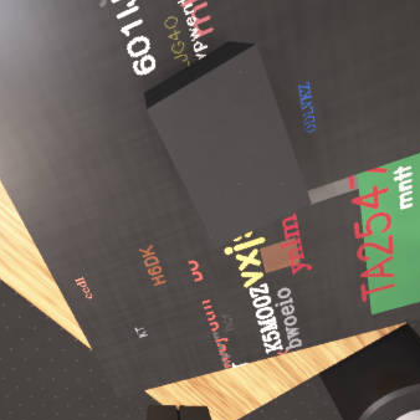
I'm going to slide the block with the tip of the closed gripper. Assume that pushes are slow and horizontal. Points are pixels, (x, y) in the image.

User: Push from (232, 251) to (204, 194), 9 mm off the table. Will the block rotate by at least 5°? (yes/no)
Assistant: yes
